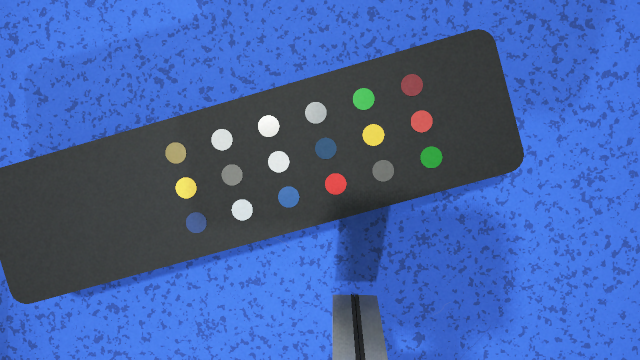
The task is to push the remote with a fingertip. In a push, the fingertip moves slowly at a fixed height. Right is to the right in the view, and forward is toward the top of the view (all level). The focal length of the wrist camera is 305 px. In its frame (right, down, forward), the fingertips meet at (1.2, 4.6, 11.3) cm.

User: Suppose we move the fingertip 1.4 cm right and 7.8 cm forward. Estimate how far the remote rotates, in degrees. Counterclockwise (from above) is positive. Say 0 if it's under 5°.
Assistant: 24

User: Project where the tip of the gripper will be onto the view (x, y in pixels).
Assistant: (394, 91)

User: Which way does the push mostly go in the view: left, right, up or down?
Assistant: up
